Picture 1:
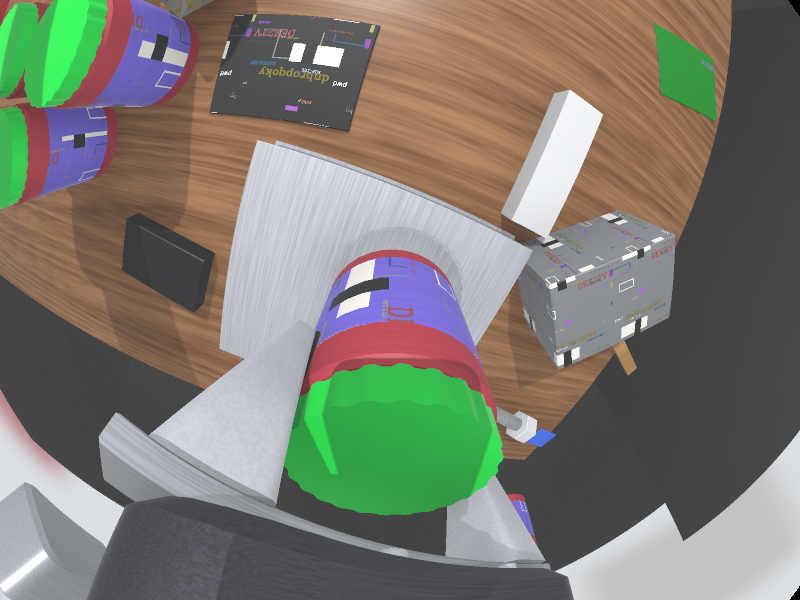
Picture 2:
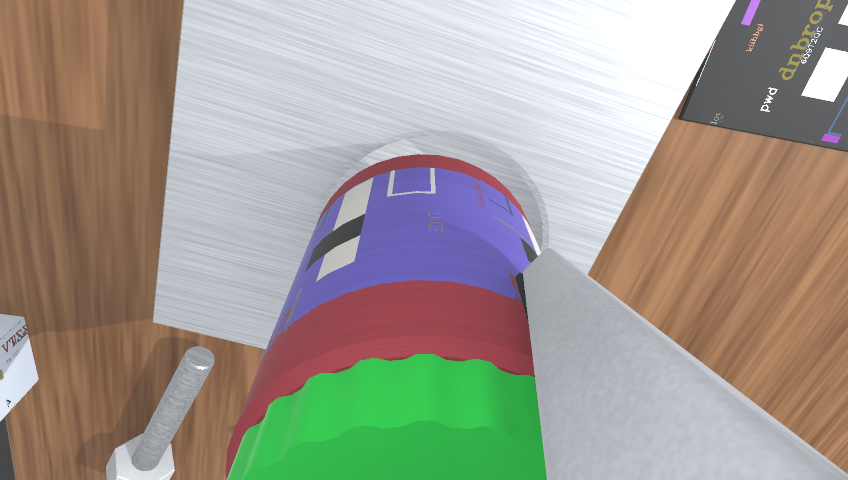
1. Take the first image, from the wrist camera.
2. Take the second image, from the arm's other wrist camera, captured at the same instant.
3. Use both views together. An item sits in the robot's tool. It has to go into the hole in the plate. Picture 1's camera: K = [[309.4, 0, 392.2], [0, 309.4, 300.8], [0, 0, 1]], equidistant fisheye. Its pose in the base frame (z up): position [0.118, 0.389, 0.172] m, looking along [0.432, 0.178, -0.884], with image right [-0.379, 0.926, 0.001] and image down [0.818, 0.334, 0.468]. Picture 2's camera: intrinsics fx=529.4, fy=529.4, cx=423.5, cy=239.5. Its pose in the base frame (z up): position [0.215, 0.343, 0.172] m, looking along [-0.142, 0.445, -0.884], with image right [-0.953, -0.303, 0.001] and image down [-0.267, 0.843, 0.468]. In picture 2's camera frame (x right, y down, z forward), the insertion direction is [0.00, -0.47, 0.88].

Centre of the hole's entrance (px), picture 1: [396, 294]
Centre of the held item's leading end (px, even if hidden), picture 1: [391, 308]
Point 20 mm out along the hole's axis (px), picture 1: [397, 312]
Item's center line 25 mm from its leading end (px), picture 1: [391, 336]
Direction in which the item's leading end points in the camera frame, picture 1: [0.00, -0.47, 0.88]
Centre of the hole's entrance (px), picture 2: [431, 245]
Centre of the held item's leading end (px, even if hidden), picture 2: [423, 256]
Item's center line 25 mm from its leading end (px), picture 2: [422, 303]
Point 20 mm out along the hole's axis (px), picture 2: [432, 277]
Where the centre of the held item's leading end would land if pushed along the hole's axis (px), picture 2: [423, 238]
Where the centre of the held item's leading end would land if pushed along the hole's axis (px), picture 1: [391, 298]
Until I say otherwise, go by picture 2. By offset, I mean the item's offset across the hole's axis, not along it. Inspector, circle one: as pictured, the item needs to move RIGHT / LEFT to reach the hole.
Right
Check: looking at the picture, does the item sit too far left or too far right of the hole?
Too far left
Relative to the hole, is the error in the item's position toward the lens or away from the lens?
Toward the lens
